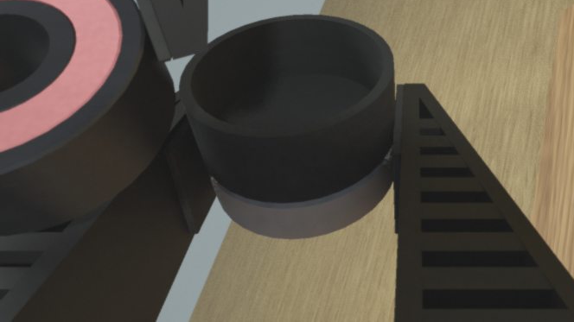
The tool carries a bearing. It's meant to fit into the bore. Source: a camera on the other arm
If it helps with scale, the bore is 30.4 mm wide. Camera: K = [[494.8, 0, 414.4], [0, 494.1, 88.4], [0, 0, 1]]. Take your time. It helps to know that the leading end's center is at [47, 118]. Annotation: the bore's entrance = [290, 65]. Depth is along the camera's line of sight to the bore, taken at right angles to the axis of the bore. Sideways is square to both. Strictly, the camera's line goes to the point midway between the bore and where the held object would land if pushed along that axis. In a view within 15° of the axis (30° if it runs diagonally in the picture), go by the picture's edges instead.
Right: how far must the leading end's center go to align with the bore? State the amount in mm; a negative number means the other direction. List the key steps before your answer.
Leading end at [47, 118], bore at [290, 65]
Gap along the axis ≈ 5.4 mm
Pushed straight in, it lands at [66, 149]
Its miss has a component of 236.6 px left
Scale that way ≈ 7.45 px/mm
Offset = 236.6 / 7.45 = 31.8 mm
So: 31.8

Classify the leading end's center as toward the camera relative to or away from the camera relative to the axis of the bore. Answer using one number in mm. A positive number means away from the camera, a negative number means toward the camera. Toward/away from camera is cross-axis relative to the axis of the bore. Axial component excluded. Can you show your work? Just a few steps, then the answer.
Leading end at [47, 118], bore at [290, 65]
Gap along the axis ≈ 5.4 mm
Pushed straight in, it lands at [66, 149]
Its miss has a component of 13.9 px toward the camera
Scale that way ≈ 3.96 px/mm
Offset = 13.9 / 3.96 = 3.5 mm
So: -3.5

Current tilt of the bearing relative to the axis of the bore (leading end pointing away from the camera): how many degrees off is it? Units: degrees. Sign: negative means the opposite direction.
18

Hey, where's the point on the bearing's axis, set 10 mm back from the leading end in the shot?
[2, 70]

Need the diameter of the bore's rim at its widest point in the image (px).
195 px

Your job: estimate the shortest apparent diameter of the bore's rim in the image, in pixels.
106 px

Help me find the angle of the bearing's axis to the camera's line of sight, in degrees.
42 degrees

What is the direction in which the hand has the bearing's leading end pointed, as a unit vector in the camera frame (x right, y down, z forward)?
[-0.12, 0.57, 0.81]

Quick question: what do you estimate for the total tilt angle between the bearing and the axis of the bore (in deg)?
18 degrees
